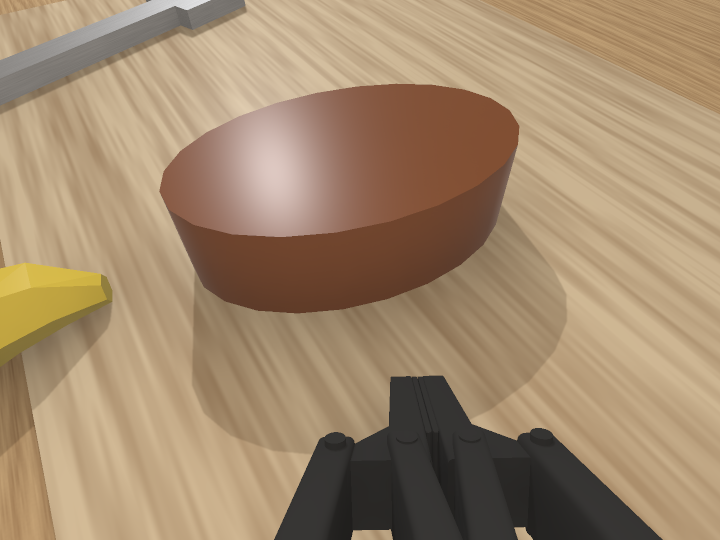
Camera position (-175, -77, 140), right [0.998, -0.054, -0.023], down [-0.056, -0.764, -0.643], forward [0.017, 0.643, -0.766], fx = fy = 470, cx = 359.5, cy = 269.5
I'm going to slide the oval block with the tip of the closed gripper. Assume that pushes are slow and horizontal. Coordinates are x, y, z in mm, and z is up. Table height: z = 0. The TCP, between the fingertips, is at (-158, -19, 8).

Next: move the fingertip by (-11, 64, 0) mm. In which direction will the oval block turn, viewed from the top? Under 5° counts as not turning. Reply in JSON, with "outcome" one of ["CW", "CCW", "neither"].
{"outcome": "neither"}
